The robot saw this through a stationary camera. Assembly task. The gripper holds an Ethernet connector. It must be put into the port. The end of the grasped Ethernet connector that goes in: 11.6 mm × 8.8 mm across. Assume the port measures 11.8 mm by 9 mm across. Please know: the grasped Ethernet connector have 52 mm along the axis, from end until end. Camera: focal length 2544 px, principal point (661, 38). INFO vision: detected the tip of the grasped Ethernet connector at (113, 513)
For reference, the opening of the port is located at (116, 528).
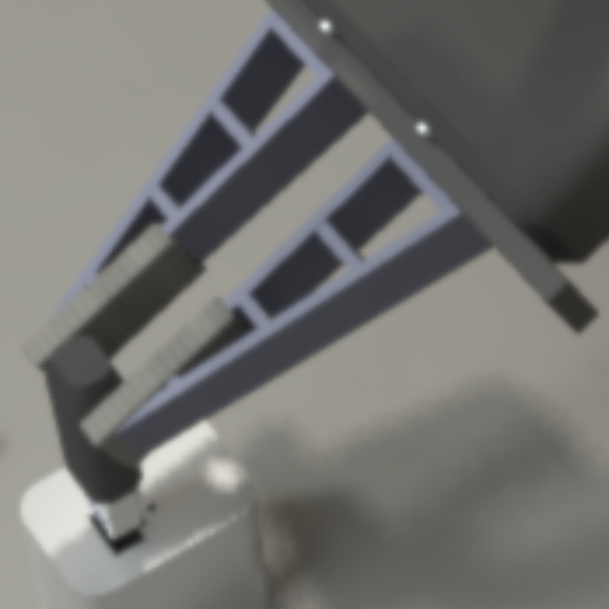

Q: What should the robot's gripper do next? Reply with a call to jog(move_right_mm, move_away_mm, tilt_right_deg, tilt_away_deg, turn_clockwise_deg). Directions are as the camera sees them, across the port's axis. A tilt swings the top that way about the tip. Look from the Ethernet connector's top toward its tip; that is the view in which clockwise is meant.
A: jog(-0.1, 0.0, 1, 0, 0)
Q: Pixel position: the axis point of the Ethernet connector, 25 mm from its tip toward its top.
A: (98, 442)
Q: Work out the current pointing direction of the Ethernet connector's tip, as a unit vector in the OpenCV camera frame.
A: [-0.03, 0.70, 0.71]
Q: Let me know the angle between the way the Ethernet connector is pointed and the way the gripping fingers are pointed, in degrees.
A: 64
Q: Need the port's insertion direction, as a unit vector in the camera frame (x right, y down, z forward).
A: [-0.04, 0.70, 0.71]
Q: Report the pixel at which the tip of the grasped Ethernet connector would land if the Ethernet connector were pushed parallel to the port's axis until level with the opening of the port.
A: (116, 528)
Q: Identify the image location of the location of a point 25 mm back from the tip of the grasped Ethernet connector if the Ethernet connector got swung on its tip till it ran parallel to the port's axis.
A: (99, 442)
